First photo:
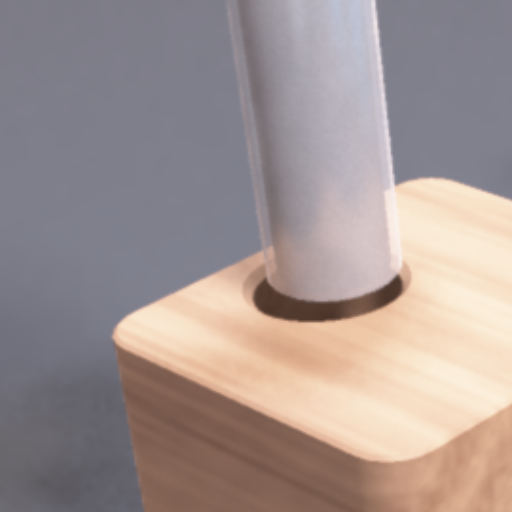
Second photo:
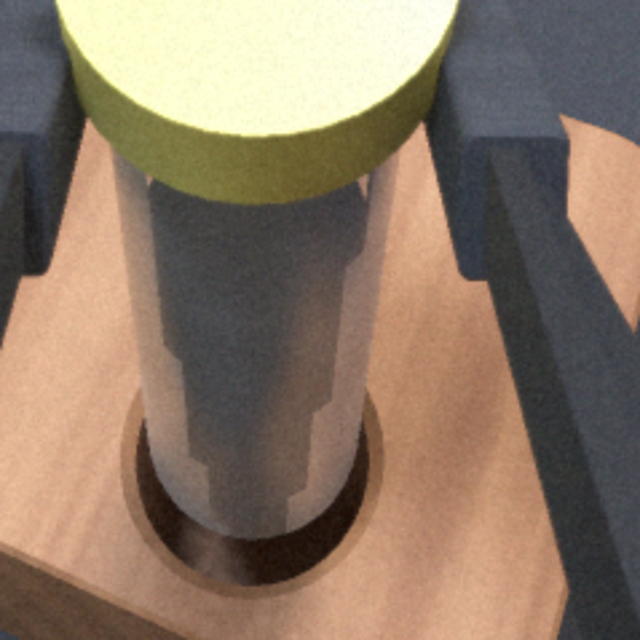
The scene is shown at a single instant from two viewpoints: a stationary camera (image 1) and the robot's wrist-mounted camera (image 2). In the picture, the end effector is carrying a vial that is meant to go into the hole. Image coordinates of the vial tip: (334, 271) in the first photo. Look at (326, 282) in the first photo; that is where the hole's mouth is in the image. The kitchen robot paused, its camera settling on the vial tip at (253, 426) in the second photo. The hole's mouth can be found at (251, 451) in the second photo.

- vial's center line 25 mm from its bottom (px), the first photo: (321, 163)
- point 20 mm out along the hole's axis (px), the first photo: (317, 195)
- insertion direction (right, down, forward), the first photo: [0.07, 0.83, 0.55]
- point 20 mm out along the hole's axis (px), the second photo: (246, 399)
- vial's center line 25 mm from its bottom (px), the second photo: (253, 357)
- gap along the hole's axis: 2.9 mm
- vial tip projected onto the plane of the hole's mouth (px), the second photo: (253, 433)
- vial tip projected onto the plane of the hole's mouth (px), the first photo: (336, 283)
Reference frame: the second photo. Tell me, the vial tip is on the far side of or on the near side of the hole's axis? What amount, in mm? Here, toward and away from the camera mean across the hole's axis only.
2.3 mm to the far side
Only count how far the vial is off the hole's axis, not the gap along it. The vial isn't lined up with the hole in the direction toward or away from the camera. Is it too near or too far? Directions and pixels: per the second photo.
Too far
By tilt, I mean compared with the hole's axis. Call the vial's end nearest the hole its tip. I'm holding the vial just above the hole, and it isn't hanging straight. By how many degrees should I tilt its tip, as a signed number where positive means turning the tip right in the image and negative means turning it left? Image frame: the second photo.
2°
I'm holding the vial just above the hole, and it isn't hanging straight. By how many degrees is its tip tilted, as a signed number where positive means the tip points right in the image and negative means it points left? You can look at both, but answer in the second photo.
-2°
